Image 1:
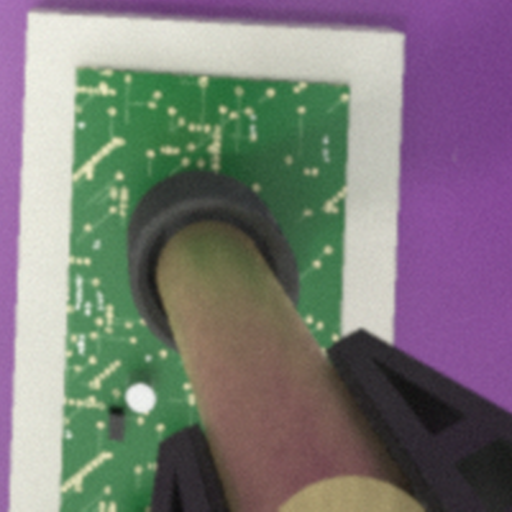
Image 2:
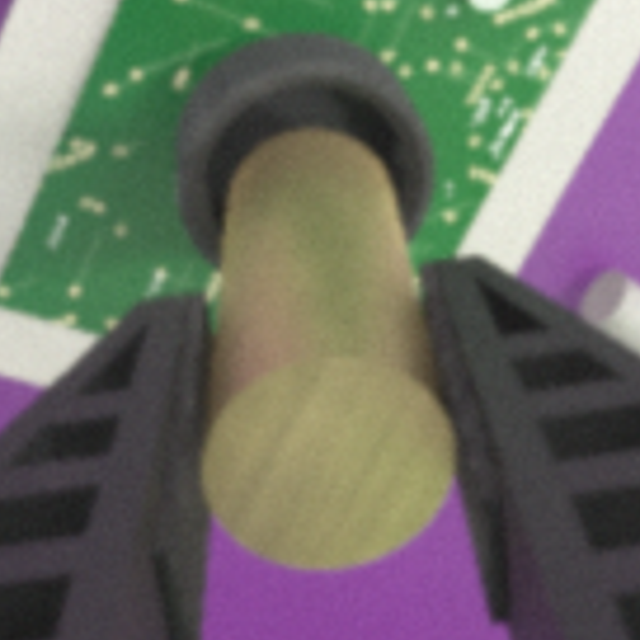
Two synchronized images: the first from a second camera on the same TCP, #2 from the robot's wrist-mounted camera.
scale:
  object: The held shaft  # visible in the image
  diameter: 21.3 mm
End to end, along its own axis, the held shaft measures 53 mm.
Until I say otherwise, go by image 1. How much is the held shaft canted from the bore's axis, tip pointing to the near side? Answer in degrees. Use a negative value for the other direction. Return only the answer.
2
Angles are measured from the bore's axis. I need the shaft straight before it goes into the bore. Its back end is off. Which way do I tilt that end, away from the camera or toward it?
Toward the camera.
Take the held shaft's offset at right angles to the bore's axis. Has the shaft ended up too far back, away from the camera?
No
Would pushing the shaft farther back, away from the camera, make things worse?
No
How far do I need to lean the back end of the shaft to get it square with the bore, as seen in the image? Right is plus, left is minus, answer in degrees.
-6°
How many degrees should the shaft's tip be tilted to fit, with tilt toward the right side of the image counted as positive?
6°
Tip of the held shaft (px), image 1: (210, 274)
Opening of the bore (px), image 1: (213, 281)
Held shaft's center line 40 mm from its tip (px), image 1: (299, 461)
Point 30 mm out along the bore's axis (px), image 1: (252, 405)
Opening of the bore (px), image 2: (309, 185)
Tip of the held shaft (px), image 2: (311, 206)
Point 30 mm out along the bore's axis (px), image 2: (345, 309)
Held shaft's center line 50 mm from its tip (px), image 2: (328, 445)
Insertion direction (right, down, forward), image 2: [-0.22, -0.36, 0.91]
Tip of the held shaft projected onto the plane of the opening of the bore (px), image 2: (309, 201)
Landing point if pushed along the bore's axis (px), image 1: (209, 270)
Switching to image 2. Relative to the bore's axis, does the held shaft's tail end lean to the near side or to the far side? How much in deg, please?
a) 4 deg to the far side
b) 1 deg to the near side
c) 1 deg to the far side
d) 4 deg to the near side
d
